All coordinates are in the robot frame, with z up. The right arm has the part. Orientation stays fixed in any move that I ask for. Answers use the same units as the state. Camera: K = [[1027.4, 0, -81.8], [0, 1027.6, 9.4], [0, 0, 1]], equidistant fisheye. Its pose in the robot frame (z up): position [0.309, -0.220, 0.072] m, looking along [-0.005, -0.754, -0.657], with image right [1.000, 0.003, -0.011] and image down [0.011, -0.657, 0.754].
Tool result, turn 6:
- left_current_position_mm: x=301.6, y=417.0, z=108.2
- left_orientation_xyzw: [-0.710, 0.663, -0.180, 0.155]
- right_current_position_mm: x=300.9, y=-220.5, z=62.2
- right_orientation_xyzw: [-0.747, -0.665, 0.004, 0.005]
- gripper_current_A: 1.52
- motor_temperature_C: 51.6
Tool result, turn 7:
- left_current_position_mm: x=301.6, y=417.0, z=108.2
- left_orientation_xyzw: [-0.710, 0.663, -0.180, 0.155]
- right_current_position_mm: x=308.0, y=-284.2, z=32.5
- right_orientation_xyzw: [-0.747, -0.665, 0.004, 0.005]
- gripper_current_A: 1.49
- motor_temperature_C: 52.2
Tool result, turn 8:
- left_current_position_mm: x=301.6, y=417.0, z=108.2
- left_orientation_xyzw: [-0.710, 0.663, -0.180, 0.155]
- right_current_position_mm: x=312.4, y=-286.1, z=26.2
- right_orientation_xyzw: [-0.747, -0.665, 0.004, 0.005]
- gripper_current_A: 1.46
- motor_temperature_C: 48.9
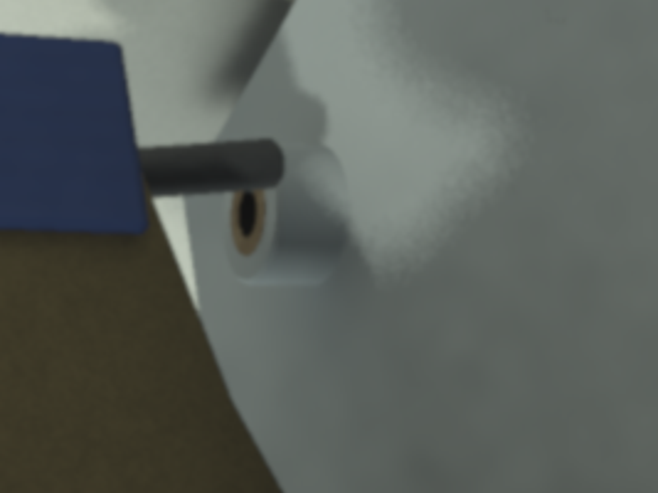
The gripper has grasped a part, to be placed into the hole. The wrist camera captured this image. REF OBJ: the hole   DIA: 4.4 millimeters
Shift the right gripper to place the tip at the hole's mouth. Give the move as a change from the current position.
x=0.9, y=-11.4, z=-2.0
